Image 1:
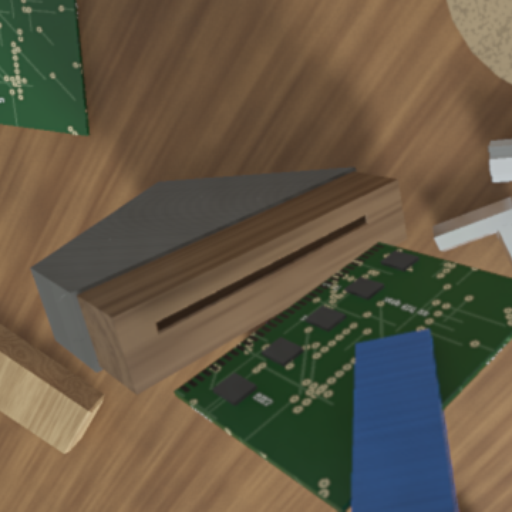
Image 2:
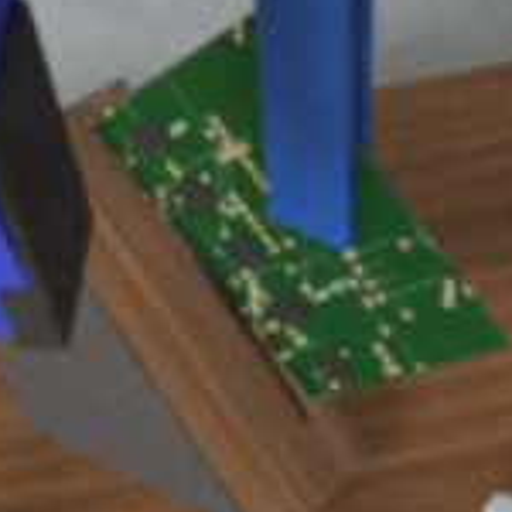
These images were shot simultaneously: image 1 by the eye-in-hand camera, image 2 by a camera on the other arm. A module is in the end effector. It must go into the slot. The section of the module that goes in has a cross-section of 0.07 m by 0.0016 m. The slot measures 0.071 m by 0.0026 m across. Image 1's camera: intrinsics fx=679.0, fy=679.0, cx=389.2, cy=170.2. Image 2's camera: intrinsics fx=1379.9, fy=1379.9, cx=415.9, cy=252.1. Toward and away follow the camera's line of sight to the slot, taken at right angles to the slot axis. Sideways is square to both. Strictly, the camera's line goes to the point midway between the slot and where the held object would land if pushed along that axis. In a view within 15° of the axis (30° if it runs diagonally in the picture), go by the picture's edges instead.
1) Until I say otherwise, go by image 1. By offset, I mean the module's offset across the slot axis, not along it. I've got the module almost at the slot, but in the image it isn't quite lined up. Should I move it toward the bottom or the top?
top
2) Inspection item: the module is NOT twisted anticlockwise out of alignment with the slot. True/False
False
